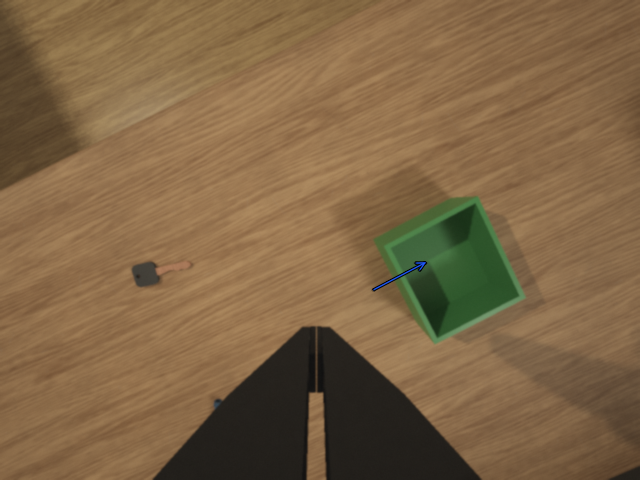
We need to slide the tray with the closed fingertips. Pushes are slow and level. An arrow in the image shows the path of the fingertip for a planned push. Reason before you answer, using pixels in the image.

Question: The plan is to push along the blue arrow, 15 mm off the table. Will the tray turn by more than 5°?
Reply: Center of mass: (441, 265)
Path: (373, 289) to (424, 262)
Looking along the push, its line passes 8 mm left of the center of mass.
Pushing on the left turns it clockwise.
Answer: Yes
